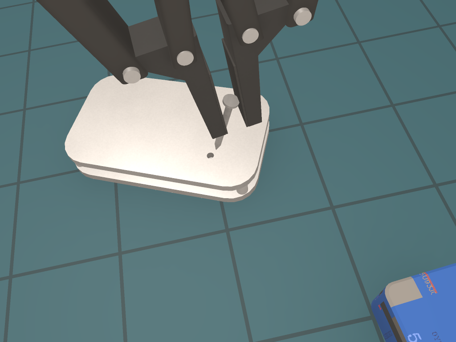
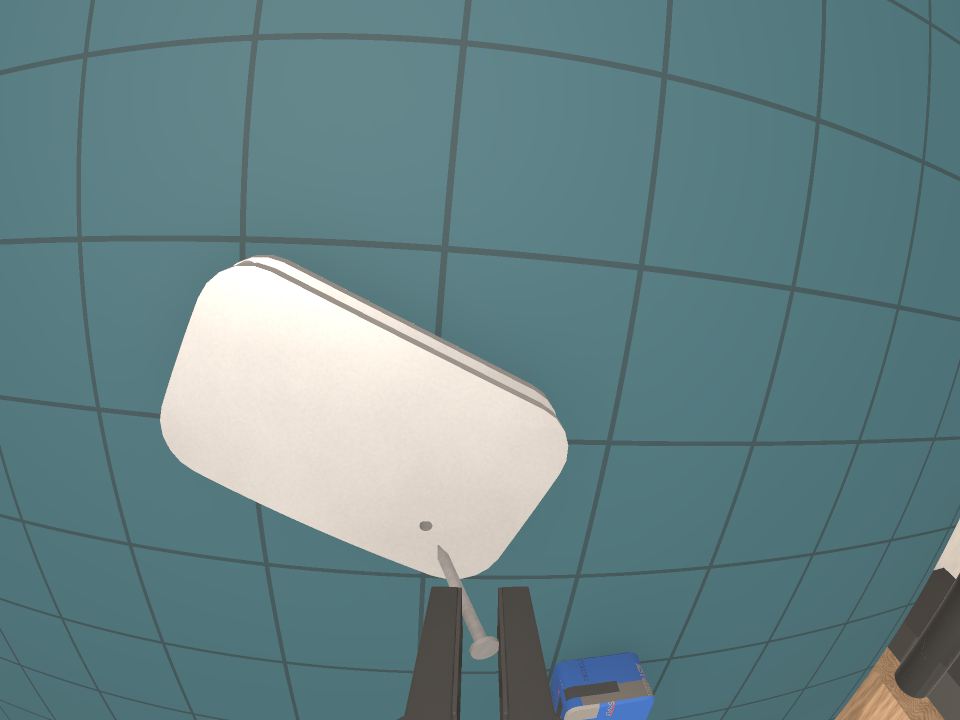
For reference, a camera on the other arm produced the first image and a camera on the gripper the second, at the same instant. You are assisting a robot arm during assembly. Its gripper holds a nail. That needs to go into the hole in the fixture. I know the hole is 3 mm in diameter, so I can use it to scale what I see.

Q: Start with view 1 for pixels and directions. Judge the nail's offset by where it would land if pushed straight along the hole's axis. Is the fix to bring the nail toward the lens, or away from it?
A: Away from the lens, 1.3 mm.
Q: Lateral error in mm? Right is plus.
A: 2.9 mm
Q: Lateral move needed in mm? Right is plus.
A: -2.9 mm
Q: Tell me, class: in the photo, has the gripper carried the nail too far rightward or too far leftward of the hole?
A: It has carried it too far rightward.
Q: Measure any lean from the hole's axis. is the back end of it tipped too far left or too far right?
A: right
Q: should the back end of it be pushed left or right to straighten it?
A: left
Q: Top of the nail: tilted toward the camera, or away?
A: Toward
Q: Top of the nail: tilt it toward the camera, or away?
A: Away
